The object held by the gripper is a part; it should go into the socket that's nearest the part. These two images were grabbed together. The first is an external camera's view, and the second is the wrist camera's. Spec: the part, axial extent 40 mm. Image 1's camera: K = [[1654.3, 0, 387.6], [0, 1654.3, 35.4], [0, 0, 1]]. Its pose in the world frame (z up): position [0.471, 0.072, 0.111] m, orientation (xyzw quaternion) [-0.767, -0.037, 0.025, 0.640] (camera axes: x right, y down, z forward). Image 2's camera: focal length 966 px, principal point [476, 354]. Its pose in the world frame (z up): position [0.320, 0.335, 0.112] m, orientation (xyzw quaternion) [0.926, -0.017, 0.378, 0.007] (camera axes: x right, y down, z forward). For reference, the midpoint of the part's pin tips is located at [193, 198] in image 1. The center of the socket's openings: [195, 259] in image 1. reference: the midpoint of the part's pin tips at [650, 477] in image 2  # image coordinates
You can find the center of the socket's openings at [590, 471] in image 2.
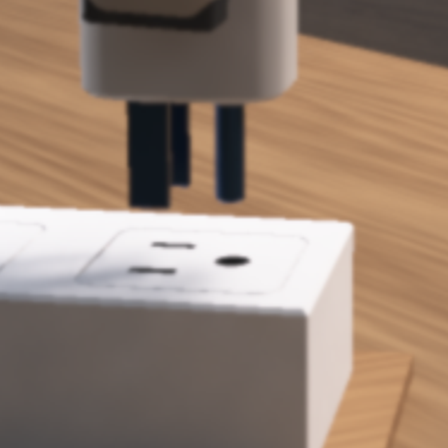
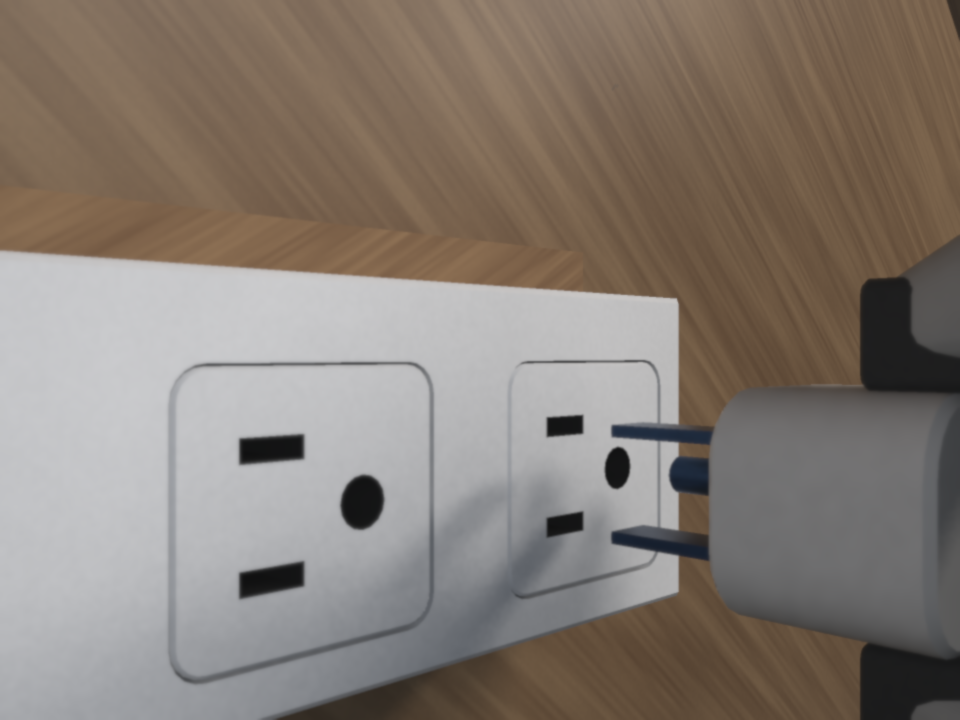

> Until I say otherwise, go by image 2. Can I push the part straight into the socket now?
Yes. It's lined up and straight, so guide it straight in.
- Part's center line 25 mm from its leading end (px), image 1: [190, 39]
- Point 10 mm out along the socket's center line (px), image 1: [194, 197]
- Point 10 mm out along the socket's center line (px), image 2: [653, 478]
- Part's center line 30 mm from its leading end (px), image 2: [890, 504]
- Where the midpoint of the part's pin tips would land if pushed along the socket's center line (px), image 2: [589, 471]
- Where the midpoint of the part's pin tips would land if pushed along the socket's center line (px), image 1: [194, 258]
